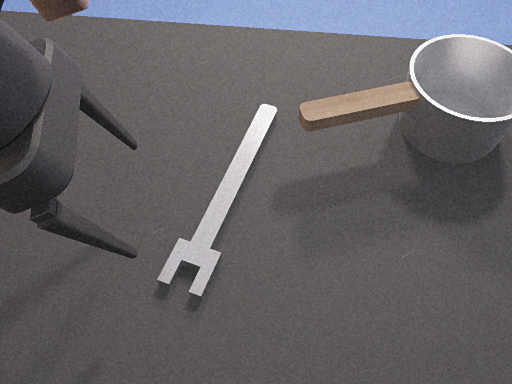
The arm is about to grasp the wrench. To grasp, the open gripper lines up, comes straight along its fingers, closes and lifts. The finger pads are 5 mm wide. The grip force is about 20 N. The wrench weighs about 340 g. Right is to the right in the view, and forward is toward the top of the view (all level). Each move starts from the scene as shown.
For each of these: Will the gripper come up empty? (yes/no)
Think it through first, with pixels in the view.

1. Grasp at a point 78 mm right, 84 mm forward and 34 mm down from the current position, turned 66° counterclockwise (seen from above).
Open fingertips: [193, 128] and [288, 150]
Their height above the table: 27 mm
Way in: clear.
Between the pads: nothing. They close 17 mm short of it.
Answer: yes

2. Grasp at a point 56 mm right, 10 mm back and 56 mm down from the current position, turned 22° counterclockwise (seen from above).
Open fingertips: [189, 201] and [238, 284]
Their height above the table: 5 mm
Way in: clear.
The fingers overlap it by 7 mm from their tips.
They meet a corner or a slope.
That's too steep for friction to hold.
Answer: yes

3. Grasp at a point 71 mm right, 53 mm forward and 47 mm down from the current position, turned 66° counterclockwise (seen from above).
Open fingertips: [184, 163] and [280, 186]
Their height above the table: 15 mm
Way in: clear.
Between the pads: nothing. They close 3 mm short of it.
Answer: yes

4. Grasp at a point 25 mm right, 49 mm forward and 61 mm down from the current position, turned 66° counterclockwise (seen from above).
Open fingertips: [138, 176] and [230, 199]
Their height above the table: 0 mm
Way in: a finger hits the wrench at [228, 199].
Answer: yes
